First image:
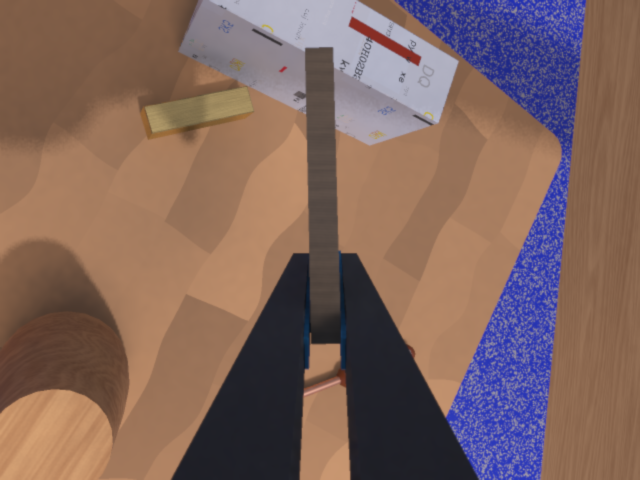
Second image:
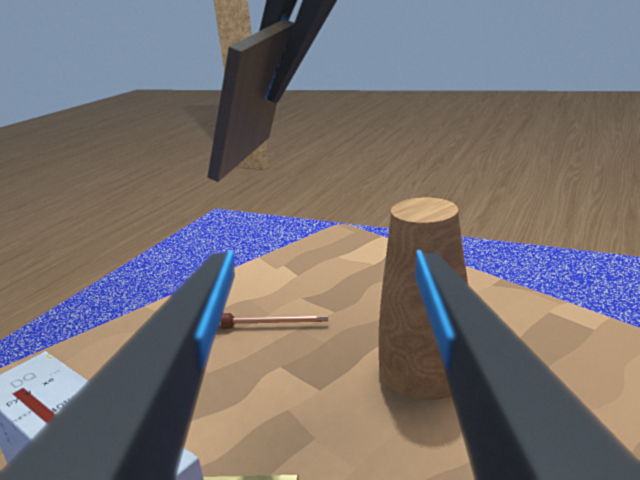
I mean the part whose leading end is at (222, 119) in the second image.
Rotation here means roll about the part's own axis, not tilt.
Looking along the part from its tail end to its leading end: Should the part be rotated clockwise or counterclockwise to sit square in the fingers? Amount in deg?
0°
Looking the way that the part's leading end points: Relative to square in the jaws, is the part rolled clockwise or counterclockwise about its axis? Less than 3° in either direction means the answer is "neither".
neither
